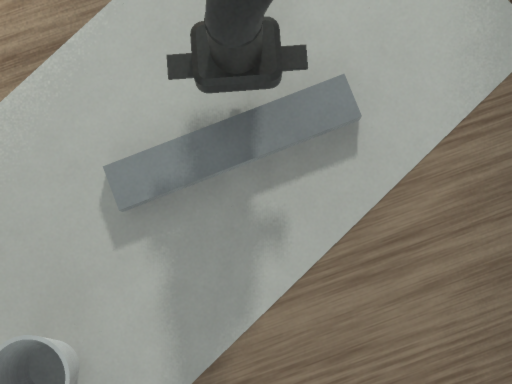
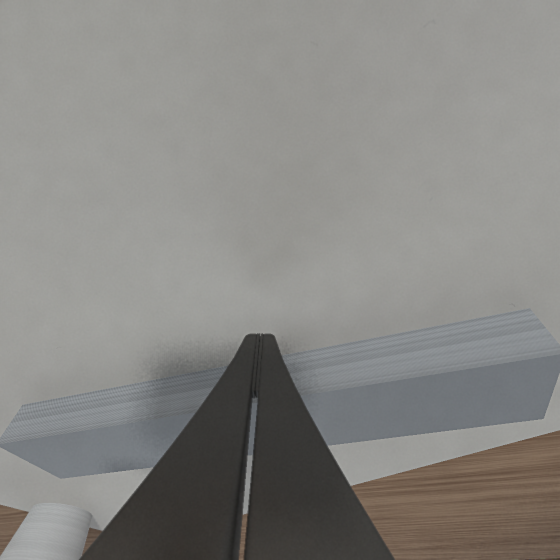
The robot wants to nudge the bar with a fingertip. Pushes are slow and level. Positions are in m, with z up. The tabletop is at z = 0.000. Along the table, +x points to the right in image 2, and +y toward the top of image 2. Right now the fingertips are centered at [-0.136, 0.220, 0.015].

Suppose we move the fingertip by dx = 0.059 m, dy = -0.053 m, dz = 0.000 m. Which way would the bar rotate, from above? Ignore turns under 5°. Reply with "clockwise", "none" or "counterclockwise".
clockwise

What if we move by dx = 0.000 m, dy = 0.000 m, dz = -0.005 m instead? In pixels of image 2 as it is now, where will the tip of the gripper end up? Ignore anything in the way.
[261, 324]

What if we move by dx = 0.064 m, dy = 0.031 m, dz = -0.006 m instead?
[479, 253]

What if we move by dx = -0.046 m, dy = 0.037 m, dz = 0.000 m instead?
[84, 243]

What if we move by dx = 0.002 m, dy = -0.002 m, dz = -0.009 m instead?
[267, 320]
